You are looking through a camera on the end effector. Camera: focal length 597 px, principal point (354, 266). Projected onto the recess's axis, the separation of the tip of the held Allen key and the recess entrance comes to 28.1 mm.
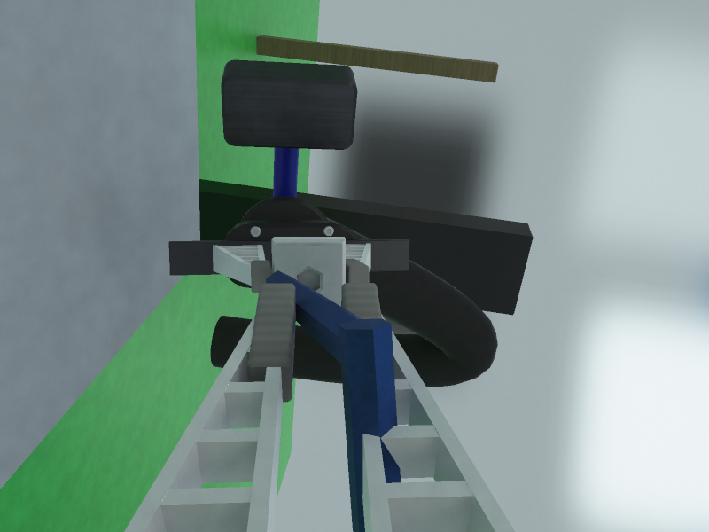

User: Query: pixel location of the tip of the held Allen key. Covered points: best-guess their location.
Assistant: (278, 284)
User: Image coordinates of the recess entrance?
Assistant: (308, 281)
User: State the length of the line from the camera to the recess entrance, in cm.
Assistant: 18.6 cm
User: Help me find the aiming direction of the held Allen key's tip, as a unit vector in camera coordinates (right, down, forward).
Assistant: [-0.28, -0.09, 0.96]
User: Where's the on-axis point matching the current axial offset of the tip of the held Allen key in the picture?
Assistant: (306, 296)
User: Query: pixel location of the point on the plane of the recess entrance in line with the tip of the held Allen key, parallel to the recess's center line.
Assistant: (284, 272)
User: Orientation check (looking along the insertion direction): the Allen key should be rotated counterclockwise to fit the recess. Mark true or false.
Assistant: False
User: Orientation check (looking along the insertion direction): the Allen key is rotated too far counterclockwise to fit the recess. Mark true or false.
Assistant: True
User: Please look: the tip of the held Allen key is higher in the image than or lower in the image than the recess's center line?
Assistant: Higher
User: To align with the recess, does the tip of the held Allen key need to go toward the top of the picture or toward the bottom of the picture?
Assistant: Down
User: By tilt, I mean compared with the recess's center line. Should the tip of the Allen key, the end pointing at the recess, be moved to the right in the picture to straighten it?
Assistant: Yes
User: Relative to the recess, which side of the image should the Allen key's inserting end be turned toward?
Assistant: Right
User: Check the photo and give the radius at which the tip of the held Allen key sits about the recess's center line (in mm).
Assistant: 8 mm
